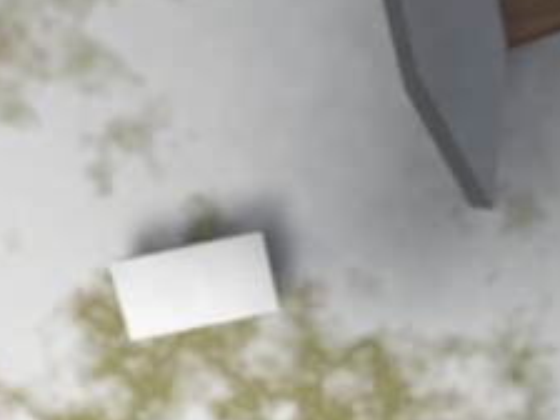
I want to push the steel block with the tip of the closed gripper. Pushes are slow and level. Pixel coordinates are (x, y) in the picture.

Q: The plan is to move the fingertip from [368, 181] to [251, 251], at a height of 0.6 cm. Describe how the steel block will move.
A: It slides along with almost no turn.
